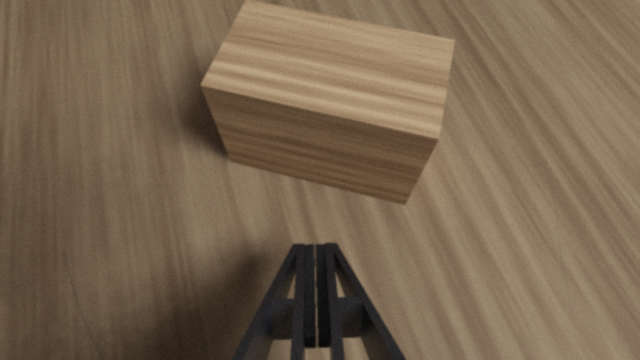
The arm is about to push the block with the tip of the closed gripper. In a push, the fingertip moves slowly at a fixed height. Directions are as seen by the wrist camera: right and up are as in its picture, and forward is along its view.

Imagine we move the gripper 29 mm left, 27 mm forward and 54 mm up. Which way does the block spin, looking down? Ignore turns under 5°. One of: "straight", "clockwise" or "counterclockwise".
clockwise

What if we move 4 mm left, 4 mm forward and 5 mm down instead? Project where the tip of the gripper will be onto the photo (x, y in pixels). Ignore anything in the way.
(300, 265)

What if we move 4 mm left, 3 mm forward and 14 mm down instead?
(299, 299)
